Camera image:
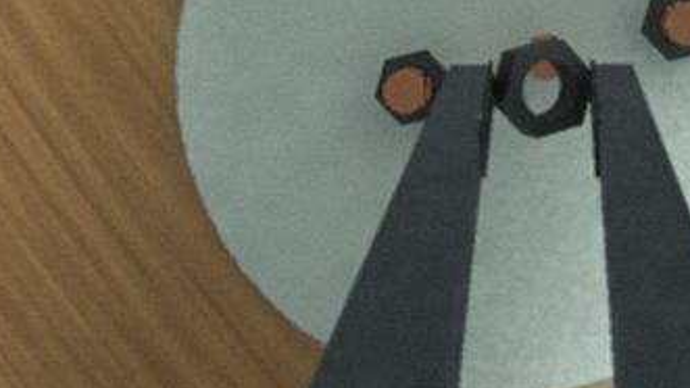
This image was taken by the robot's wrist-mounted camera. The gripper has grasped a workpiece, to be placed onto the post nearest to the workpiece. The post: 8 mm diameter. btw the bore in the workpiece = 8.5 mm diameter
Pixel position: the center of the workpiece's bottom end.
(533, 86)
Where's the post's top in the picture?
(545, 58)
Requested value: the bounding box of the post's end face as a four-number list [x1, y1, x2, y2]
[524, 36, 567, 79]
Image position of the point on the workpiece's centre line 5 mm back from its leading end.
(546, 88)
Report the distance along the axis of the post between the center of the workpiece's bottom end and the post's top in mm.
Hard to tell from nearly end-on: about 16 to 38 mm. A side view would settle it.
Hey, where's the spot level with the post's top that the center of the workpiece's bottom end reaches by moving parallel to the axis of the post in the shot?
(536, 74)
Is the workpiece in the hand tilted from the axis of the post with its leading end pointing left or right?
left
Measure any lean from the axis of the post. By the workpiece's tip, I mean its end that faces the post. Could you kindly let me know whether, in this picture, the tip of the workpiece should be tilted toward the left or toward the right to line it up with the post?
The tip should be tilted toward the right.
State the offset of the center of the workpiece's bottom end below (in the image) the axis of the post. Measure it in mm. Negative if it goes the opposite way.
+2.9
